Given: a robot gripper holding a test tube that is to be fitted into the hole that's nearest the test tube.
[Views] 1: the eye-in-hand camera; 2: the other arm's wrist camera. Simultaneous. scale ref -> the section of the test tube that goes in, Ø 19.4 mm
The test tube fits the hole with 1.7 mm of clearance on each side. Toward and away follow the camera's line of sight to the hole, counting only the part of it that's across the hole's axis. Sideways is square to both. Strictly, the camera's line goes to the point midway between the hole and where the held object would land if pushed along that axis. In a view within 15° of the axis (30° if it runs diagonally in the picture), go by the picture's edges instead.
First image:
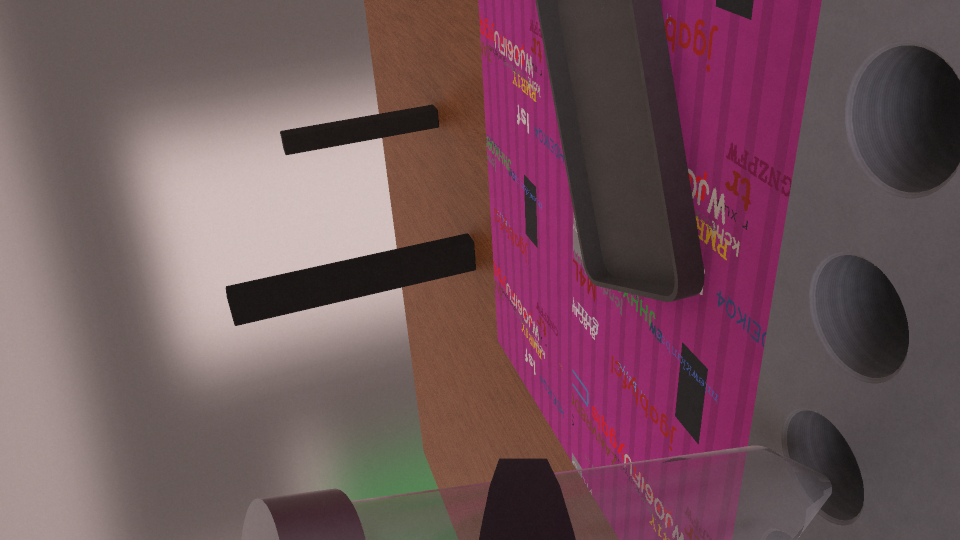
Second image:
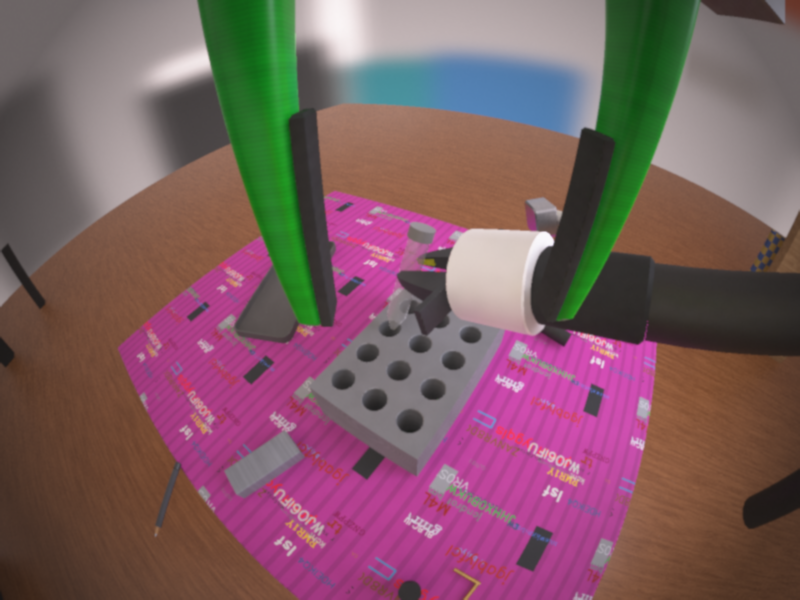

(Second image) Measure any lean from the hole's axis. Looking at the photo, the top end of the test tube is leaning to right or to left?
right
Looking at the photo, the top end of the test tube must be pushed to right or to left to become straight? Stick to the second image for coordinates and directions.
left
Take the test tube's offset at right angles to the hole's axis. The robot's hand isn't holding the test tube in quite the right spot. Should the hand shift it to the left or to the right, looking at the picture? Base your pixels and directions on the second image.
It should shift it to the left.
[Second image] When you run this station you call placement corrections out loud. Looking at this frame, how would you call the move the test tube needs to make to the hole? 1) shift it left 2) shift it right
1
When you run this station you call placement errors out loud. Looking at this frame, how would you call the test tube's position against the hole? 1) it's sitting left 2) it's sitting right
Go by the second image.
2
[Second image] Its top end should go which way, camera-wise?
Toward the camera.
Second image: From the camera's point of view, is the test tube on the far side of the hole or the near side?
The near side
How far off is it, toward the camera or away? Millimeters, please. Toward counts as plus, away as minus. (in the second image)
+3 mm
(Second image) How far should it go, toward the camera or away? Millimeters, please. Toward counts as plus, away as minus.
-3 mm
